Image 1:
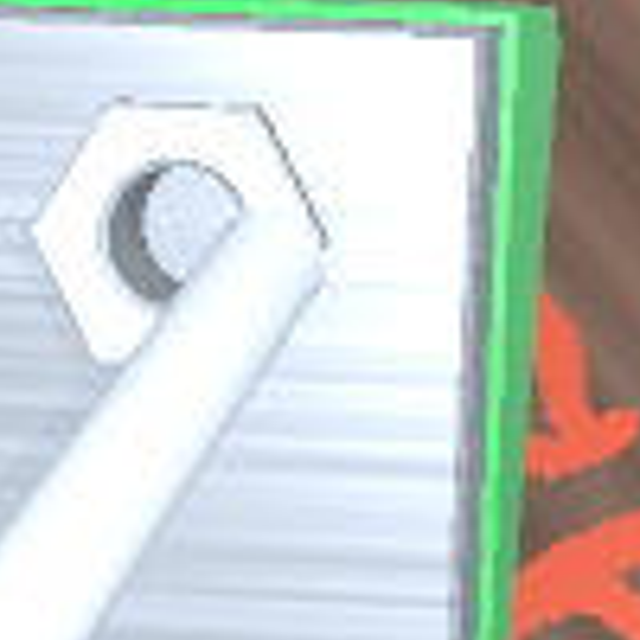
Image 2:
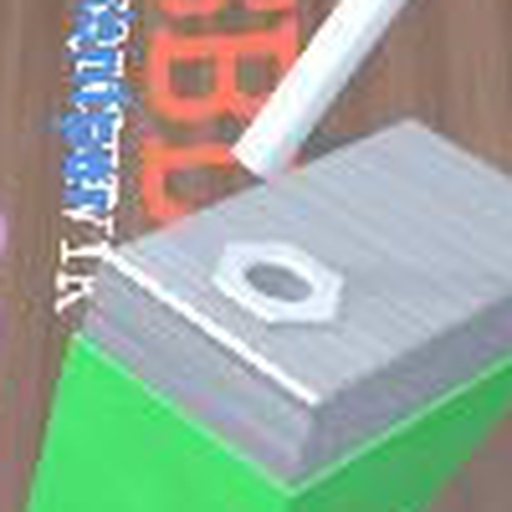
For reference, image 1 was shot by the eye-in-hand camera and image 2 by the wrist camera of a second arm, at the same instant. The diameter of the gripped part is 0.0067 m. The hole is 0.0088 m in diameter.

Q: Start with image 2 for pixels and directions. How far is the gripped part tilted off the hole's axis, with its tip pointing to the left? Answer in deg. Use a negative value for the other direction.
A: 19.9

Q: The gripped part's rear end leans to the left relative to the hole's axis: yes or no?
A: No

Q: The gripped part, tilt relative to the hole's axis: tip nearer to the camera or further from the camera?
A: Nearer

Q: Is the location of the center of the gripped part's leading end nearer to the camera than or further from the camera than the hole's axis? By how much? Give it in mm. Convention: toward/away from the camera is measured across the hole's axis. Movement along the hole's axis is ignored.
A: Further, 4.1 mm
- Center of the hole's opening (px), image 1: [173, 237]
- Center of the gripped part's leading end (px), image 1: [270, 259]
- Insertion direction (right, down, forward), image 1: [0.06, 0.09, 0.99]
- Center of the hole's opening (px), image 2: [280, 278]
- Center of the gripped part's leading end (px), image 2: [254, 164]
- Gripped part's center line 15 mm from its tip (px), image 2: [320, 72]
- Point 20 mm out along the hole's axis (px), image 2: [317, 148]
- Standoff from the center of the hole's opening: 12.8 mm
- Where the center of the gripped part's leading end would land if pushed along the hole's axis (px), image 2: [231, 246]
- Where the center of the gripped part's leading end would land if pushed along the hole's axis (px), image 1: [305, 239]
